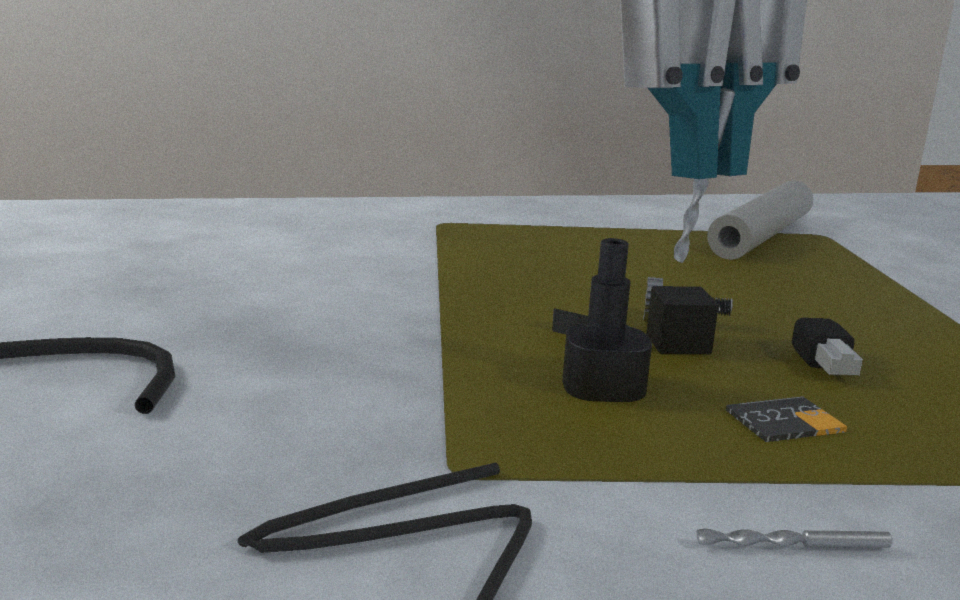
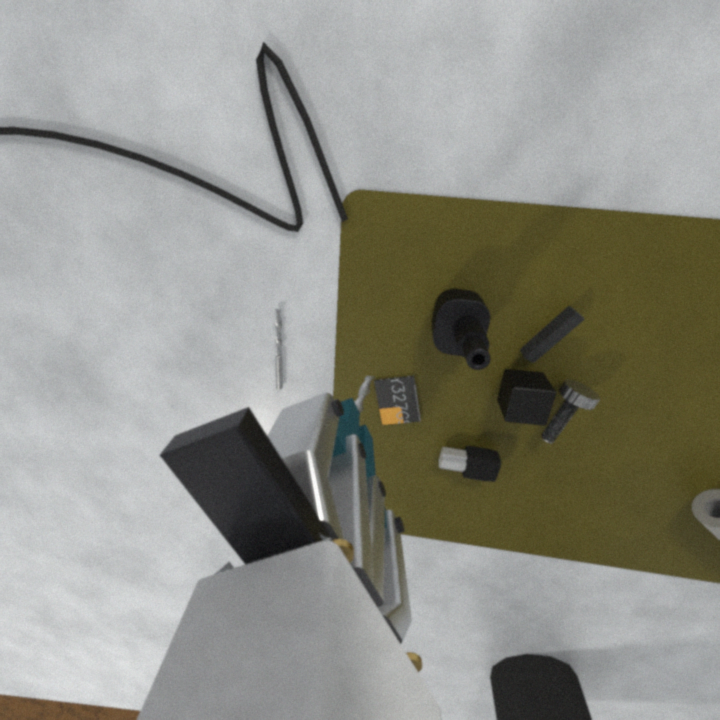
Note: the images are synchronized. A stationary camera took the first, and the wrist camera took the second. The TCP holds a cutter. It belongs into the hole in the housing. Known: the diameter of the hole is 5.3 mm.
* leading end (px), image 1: (678, 259)
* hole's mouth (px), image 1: (614, 241)
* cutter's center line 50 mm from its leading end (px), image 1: (725, 97)
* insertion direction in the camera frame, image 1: [-0.05, 0.94, 0.33]
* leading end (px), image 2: (370, 377)
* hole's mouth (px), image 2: (478, 360)
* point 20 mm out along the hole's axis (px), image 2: (487, 384)
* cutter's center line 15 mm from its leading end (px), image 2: (361, 400)
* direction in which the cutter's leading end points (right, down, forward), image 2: [0.25, -0.52, 0.82]
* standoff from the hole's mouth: 7 mm
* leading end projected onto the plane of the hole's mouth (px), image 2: (371, 369)
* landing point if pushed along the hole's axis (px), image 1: (675, 281)
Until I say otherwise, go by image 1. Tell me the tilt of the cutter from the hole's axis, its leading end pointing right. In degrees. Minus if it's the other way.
-8
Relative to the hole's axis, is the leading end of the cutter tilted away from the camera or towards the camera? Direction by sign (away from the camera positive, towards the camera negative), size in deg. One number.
+5
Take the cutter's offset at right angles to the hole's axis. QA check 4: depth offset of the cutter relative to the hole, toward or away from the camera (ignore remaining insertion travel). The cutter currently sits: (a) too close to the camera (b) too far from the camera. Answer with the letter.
a
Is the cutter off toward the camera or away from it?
toward
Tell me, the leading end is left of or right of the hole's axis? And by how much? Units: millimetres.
right, 21 mm
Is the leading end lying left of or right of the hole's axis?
right
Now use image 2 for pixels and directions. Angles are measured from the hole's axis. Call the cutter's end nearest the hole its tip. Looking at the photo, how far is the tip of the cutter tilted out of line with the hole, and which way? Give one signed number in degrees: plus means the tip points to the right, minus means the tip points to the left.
8°
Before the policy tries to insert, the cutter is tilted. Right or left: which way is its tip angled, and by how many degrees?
Right, 8 degrees
